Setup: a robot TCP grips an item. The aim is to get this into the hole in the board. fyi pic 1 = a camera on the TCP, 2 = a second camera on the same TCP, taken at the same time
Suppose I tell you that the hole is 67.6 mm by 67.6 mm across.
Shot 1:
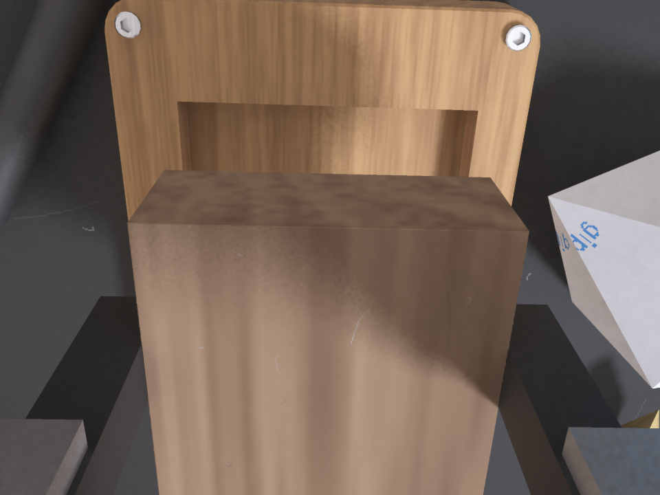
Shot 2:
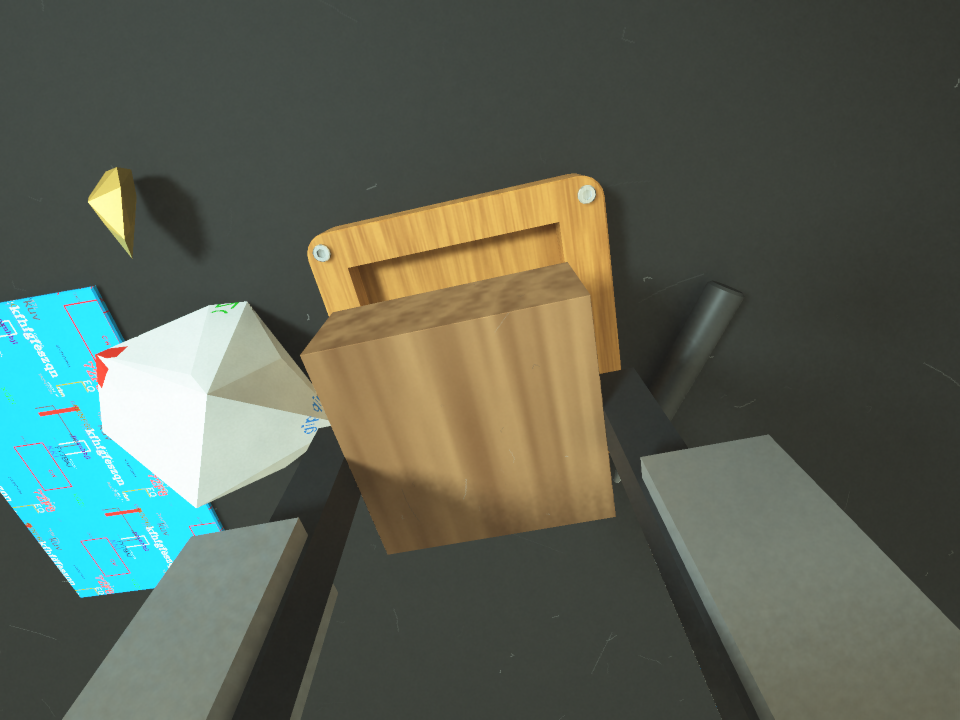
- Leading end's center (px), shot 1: [324, 313]
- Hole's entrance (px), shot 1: [324, 240]
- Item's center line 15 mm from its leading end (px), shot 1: [324, 356]
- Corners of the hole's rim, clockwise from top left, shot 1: [177, 101], [478, 110], [443, 353], [196, 347]
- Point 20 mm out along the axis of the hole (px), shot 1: [324, 281]
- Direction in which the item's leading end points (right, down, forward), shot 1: [-0.01, -0.43, 0.90]
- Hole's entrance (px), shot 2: [474, 343]
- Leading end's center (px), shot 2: [473, 389]
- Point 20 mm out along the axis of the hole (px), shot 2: [474, 369]
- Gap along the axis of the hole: 33 mm
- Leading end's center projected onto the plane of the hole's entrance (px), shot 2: [474, 343]
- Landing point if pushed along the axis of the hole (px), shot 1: [324, 240]
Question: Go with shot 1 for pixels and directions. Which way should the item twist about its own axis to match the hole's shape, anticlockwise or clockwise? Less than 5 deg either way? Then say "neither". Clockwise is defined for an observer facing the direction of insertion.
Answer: neither
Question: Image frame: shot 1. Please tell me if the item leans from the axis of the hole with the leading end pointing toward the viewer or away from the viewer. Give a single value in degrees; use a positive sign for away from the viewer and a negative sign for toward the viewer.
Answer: 2
